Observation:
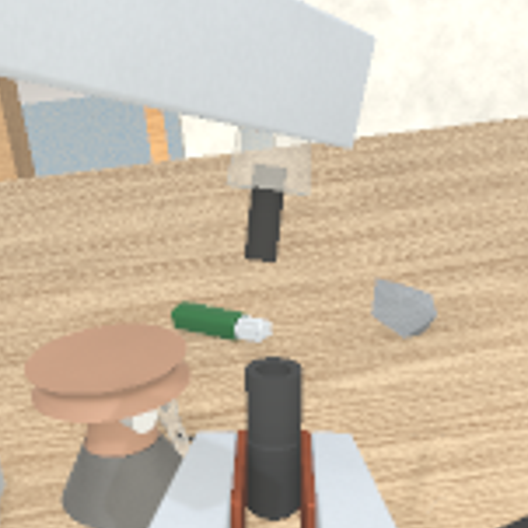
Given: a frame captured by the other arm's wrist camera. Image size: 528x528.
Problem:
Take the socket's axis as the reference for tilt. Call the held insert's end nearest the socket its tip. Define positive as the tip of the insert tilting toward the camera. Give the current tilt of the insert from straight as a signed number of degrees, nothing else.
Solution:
18

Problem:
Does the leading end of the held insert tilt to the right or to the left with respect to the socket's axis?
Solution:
left
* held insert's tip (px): (260, 260)
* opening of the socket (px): (273, 368)
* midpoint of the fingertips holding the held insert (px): (297, 83)
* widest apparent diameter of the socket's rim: 35 px
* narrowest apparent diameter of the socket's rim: 15 px
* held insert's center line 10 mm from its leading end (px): (268, 186)
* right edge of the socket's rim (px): (291, 368)
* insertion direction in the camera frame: [-0.01, 0.85, 0.52]
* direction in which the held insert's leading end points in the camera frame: [-0.12, 0.97, 0.22]
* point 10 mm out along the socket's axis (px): (274, 303)
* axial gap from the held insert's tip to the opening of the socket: 16 mm
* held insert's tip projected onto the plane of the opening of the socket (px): (260, 365)
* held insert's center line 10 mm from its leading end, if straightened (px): (259, 188)
